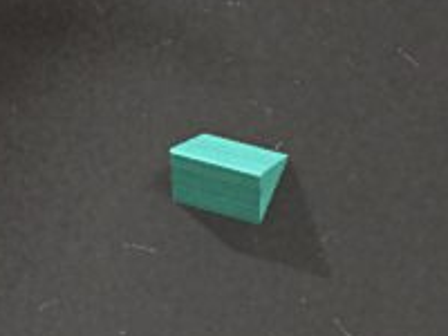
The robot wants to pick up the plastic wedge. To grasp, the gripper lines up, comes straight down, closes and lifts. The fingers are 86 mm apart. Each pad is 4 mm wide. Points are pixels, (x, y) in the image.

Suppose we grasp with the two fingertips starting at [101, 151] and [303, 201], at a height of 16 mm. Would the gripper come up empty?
No.
